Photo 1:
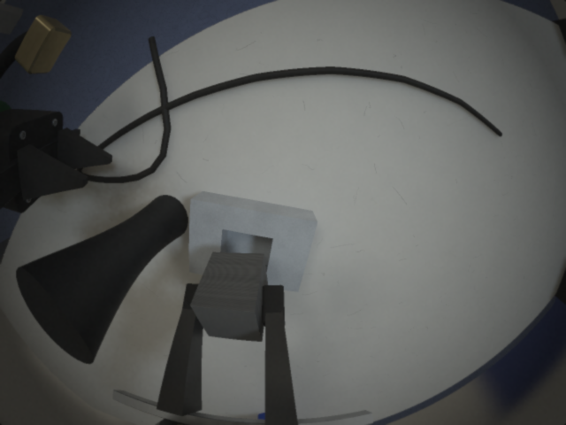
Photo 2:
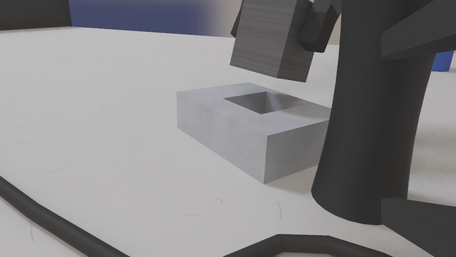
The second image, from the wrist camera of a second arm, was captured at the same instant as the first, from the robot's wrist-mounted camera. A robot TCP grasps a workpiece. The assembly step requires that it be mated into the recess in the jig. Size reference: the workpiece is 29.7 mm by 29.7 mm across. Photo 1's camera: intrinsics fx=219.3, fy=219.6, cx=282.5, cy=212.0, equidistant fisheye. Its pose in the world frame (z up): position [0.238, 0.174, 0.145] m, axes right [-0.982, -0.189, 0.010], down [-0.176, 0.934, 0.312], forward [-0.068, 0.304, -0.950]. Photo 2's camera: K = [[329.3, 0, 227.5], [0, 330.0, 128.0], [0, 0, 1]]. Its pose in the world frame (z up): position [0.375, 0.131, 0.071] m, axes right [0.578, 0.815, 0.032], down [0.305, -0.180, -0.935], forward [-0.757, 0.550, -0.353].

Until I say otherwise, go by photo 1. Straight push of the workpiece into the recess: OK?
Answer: No. Swing the workpiece's rear end 13° nearer to the camera, pivoting on its leading end. Roll it 13° clockwise, as seen from its rear end. Move the workpiece 1.0 mm to the left and 2.1 mm nearer to the camera. Then push it straight in.
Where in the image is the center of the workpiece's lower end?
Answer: [241, 271]
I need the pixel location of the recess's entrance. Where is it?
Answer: [244, 256]
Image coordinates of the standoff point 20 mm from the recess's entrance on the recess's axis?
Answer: [239, 273]
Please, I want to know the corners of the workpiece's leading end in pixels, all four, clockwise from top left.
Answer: [212, 251], [264, 253], [268, 288], [223, 286]
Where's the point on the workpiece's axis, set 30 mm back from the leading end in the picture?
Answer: [231, 313]
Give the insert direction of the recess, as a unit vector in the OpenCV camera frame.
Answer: [-0.01, -0.31, 0.95]
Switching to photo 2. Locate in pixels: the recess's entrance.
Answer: [264, 101]
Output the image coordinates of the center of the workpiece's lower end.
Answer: [268, 74]
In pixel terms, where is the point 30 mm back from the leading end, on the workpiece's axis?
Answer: [283, 15]
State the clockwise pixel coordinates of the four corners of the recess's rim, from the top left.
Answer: [222, 98], [266, 91], [307, 104], [260, 114]
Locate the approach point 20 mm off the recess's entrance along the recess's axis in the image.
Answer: [266, 64]
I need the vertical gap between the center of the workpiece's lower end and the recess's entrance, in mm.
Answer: 14.5 mm
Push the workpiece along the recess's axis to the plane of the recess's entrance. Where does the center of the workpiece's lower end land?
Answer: [266, 100]
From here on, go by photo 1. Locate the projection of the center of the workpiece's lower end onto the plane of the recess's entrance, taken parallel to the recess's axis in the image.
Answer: [245, 259]
